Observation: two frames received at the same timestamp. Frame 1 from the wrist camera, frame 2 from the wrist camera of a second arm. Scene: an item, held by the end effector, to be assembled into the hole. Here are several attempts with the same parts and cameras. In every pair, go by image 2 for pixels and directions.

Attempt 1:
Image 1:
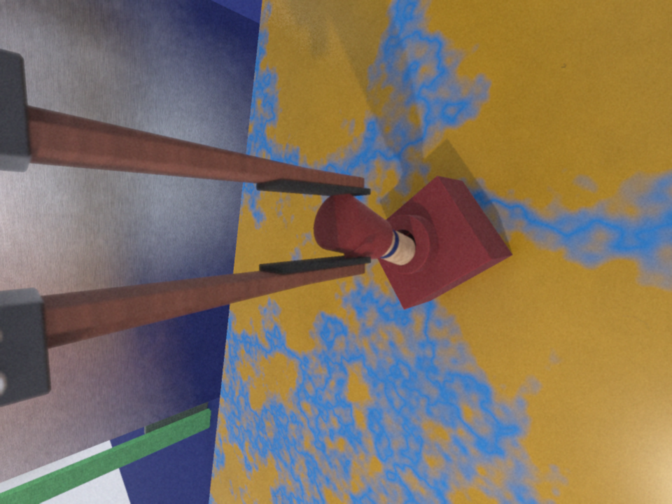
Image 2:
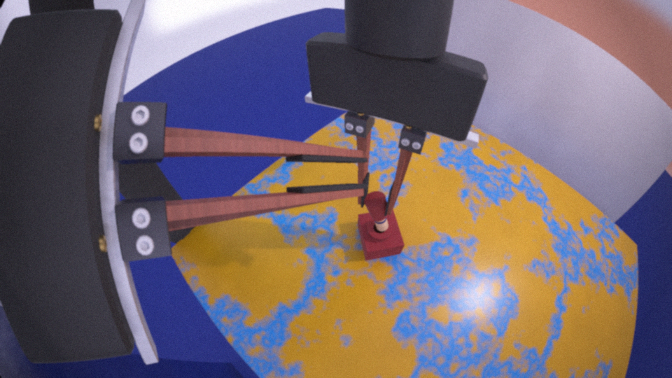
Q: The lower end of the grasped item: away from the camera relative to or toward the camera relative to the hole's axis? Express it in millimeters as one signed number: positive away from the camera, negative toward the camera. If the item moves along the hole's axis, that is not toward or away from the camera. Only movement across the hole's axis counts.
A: 1.3

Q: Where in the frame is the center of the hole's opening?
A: (379, 227)

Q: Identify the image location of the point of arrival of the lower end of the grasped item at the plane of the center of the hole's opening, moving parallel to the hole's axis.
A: (382, 227)

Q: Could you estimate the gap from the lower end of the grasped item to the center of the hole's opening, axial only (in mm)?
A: 2.1

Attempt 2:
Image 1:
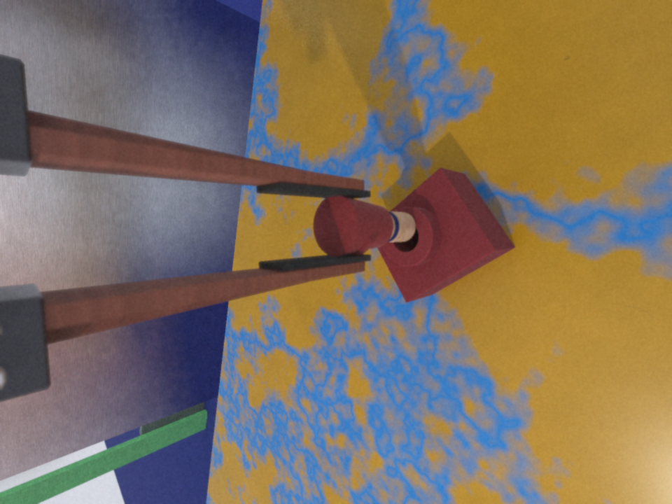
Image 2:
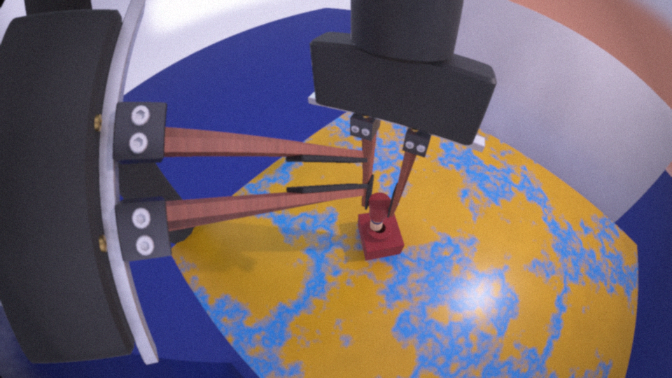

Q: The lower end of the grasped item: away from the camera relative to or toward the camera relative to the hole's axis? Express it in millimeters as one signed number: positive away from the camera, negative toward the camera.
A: 0.7

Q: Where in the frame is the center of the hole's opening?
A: (379, 227)

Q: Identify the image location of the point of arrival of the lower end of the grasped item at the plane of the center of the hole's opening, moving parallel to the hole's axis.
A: (375, 226)

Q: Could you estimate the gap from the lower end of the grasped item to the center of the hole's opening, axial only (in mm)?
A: 1.4

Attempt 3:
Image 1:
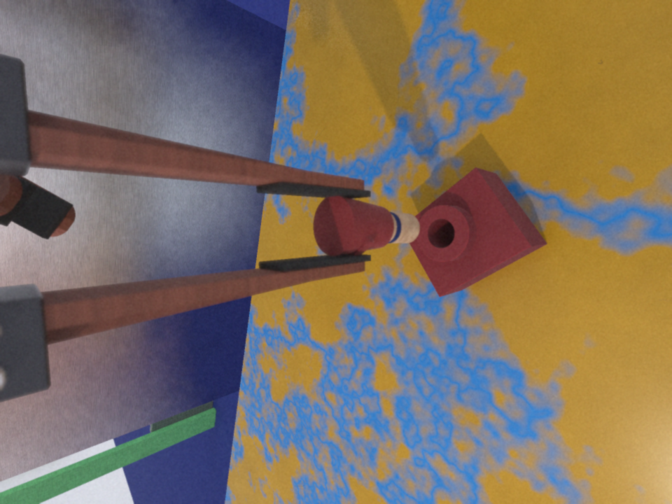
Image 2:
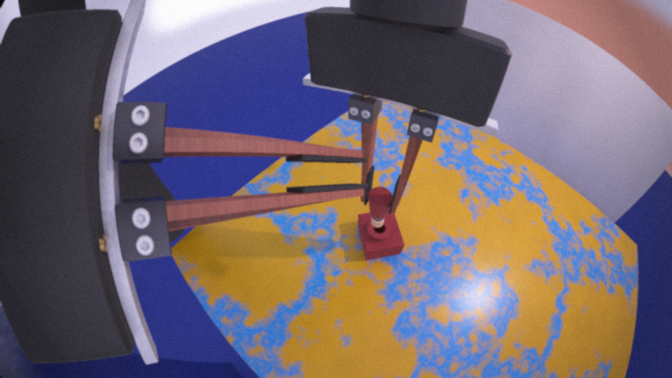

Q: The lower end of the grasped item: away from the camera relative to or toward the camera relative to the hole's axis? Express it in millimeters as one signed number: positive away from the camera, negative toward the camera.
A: -5.4

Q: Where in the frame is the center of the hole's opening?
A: (379, 227)

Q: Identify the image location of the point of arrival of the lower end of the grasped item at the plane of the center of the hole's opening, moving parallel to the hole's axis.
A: (375, 231)

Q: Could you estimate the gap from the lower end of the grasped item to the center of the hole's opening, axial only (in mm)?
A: 20.7

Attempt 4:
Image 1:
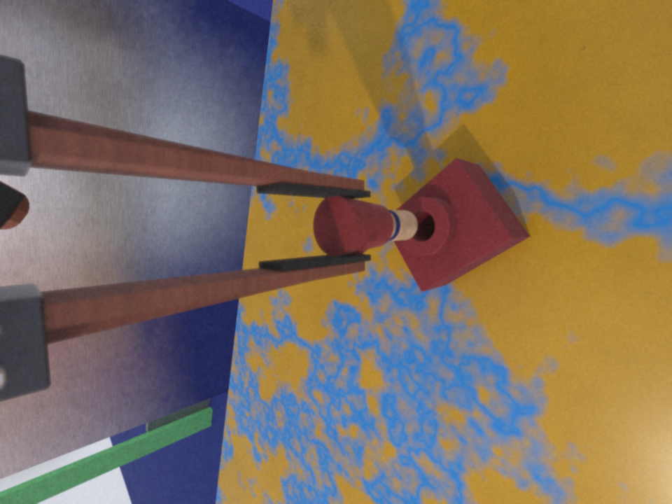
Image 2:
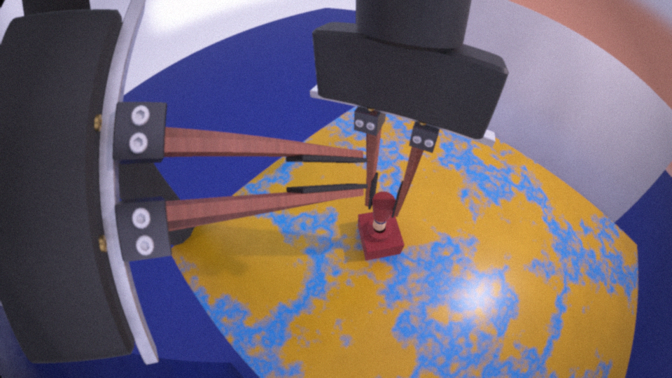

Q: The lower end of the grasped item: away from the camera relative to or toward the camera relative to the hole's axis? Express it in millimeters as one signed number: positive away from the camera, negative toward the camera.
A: -2.7

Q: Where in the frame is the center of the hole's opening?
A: (379, 227)

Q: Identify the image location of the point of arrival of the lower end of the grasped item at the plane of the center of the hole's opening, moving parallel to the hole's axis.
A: (378, 229)

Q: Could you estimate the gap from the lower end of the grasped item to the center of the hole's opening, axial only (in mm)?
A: 9.7

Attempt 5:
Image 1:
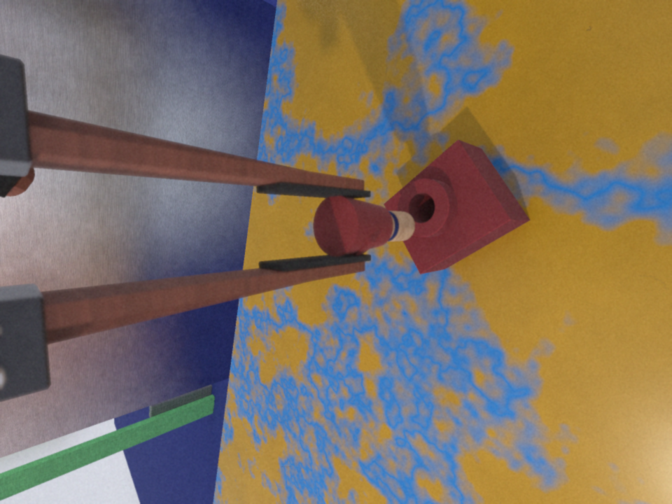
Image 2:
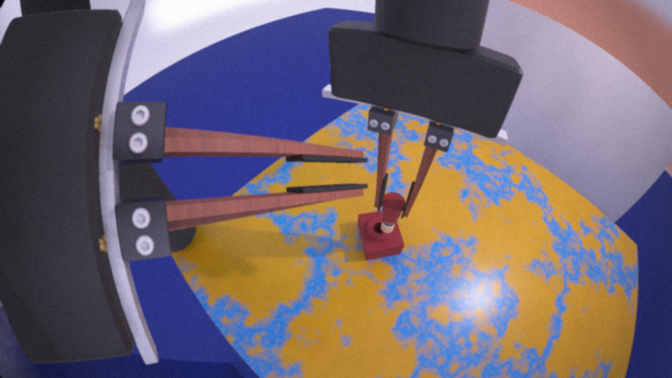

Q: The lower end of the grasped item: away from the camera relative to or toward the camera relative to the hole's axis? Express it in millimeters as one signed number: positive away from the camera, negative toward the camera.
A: -4.4

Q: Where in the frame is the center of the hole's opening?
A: (379, 227)

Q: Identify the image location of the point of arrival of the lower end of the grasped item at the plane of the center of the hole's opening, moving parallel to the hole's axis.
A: (385, 232)

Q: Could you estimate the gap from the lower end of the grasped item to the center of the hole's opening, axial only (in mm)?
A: 11.0

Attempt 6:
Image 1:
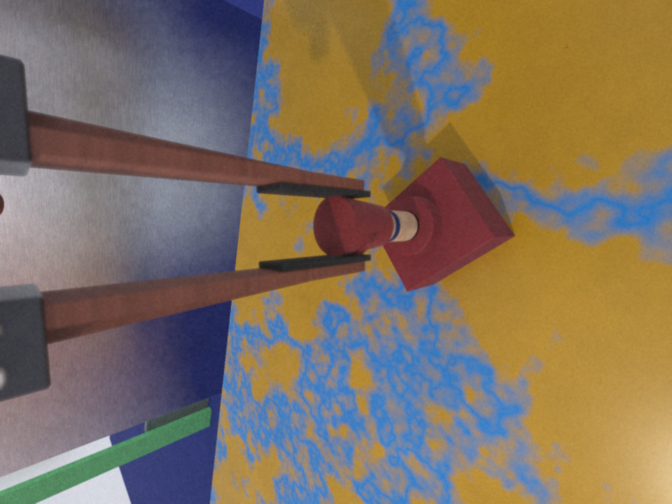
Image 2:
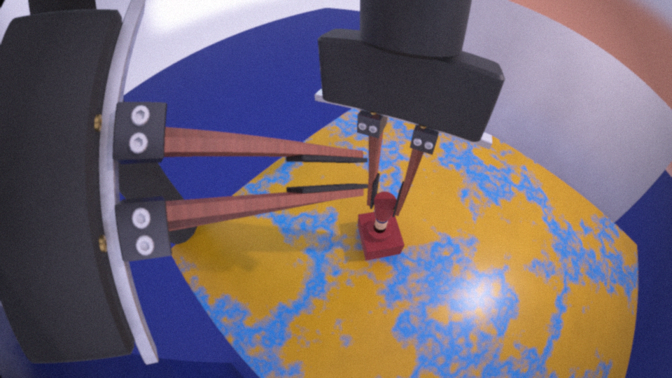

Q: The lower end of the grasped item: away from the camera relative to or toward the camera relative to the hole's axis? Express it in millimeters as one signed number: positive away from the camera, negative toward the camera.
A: 2.2

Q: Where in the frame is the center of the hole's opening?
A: (379, 227)

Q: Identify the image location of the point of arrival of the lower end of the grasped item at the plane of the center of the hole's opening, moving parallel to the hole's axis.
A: (380, 226)

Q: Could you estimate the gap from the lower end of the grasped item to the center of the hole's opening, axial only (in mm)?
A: 3.8
